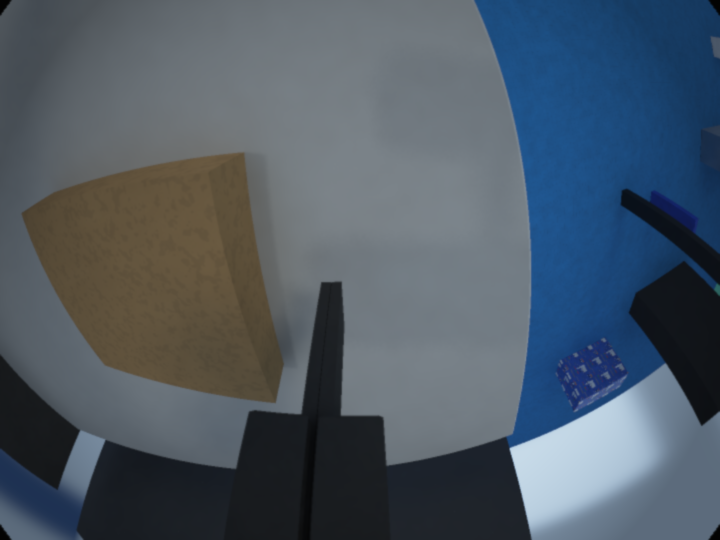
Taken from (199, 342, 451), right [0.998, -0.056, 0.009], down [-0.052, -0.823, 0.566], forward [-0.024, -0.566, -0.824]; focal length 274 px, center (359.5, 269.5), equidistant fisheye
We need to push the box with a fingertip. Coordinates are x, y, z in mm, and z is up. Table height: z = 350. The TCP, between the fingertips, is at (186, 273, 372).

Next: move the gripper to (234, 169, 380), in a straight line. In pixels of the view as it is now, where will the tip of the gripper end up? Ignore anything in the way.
(426, 424)

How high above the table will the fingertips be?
30 mm

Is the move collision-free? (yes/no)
yes

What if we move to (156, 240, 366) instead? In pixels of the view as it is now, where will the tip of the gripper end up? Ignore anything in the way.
(282, 346)
